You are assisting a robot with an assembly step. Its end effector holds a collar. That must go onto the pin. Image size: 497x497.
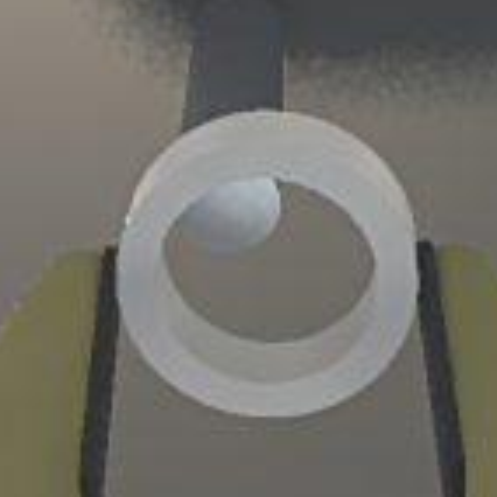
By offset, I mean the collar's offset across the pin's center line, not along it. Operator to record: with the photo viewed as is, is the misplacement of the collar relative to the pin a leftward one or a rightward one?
Rightward
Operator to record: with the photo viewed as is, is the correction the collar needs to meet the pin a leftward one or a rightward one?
Leftward
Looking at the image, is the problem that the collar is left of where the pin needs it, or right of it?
It's right of it.
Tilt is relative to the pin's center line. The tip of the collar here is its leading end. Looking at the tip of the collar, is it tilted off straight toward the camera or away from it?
Away
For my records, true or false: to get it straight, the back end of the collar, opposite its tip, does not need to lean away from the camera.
False
